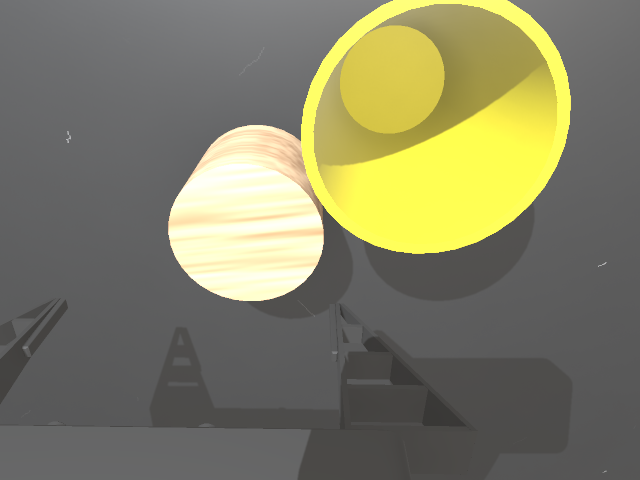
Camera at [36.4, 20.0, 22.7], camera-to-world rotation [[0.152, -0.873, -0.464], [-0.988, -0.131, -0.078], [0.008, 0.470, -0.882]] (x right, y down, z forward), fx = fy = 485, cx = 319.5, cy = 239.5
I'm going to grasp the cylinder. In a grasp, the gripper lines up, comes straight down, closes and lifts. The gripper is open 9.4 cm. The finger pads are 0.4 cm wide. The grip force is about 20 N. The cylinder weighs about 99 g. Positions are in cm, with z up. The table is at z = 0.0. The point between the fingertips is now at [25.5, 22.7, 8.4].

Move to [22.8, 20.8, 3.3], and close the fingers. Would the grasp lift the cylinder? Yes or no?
No

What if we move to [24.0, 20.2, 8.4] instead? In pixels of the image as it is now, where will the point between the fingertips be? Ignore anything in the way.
[263, 344]

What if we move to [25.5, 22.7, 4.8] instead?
[217, 255]
